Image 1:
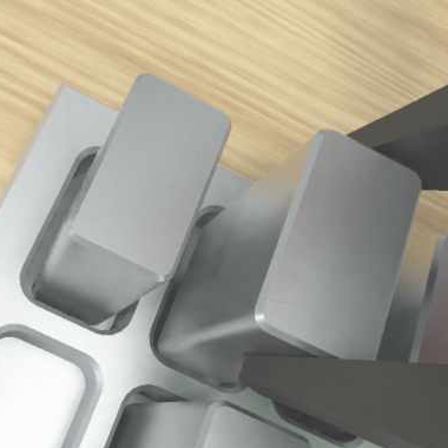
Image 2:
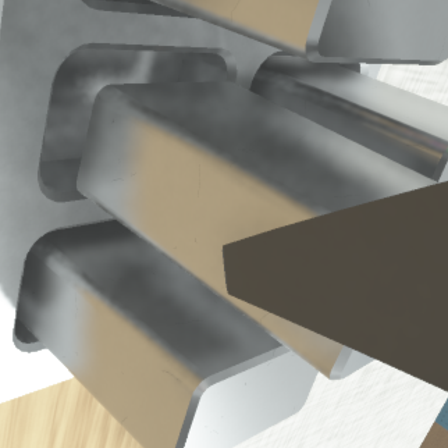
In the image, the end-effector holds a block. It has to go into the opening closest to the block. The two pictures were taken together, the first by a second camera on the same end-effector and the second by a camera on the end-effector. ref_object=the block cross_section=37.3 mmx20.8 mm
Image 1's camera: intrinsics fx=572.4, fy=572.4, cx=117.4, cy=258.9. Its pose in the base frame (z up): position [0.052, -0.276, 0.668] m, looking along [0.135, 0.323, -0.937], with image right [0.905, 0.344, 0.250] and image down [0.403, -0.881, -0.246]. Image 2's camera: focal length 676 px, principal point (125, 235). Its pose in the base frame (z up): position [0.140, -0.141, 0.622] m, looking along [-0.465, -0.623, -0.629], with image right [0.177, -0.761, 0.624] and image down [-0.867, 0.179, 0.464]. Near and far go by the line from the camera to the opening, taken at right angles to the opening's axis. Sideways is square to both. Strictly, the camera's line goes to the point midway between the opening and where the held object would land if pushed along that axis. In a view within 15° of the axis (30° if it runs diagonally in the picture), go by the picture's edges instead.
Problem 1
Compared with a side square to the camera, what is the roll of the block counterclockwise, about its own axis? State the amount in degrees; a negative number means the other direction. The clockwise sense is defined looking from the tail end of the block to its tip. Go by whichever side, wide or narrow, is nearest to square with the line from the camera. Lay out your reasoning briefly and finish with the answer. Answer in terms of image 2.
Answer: Across its tip, its midline runs from (145, 177) to (169, 85)
Square to the camera, that would run from (131, 175) to (182, 89)
So it's rolled about 24° counterclockwise
=> 24
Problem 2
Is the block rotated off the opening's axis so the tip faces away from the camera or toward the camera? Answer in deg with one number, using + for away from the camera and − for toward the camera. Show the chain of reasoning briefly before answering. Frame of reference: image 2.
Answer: If it were straight, the block would be seen about 49° from end-on
It's seen about 52° from end-on
Its tail end leans 52 - 49 = 3° away from the camera, so its tip points toward the camera
=> -3
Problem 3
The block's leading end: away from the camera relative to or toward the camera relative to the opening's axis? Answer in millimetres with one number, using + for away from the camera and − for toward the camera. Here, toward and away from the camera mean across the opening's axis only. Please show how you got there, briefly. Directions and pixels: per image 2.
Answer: Image 2: tip at (156, 132), opening at (145, 123)
Image 1: tip at (216, 300), opening at (223, 295)
Let g be the gap along the axis, d the offset away from image 2's camera, and s the offset downward in image 2
s ≈ 0.5 mm
In image 2 it looks 2.8 mm out along the axis: 0.74 g + 0.68 d = 2.8
In image 1 it looks -2.1 mm out along the axis: 0.46 g - 0.84 d - 0.3 s = -2.1
Solving: g = 1.1 mm, d = 2.9 mm
=> 2.9
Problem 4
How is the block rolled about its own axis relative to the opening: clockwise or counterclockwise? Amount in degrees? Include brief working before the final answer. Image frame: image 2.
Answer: Across its tip, its midline runs from (145, 177) to (169, 85)
Matched to the opening, that would run from (145, 177) to (169, 85)
So it's rolled about 0°
=> 0°
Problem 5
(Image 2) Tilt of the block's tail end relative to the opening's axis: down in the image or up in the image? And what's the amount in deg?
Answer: down, 1°
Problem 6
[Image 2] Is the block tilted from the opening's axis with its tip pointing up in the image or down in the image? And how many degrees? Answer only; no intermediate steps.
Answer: up, 1°
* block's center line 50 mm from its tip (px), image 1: (324, 253)
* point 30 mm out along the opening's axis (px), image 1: (284, 268)
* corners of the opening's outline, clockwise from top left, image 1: (205, 202), (290, 246), (242, 395), (147, 351)
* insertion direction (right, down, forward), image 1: [-0.25, 0.25, 0.94]
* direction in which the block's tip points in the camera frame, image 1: [-0.20, 0.23, 0.95]
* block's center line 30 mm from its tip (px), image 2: (279, 206)
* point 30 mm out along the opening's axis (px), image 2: (265, 190)
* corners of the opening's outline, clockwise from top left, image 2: (64, 50), (238, 55), (204, 176), (39, 198)
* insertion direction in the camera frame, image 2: [-0.62, -0.46, 0.63]
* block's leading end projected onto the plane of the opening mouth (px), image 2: (152, 130)
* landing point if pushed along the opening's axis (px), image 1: (214, 301)
